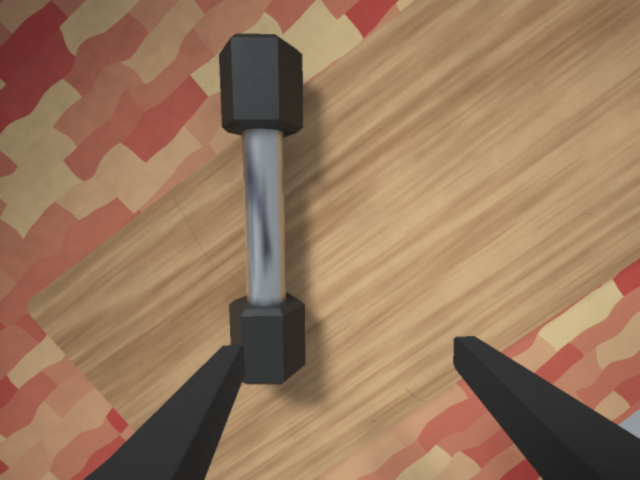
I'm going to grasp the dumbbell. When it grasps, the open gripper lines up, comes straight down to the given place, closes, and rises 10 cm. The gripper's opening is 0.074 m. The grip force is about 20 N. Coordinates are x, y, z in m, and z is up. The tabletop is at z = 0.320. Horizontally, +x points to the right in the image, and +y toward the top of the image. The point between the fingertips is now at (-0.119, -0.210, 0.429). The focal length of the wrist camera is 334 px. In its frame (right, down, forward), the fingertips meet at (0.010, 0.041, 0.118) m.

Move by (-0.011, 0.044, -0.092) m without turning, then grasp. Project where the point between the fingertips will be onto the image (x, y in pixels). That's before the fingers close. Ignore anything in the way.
(316, 215)

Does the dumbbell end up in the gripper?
No.
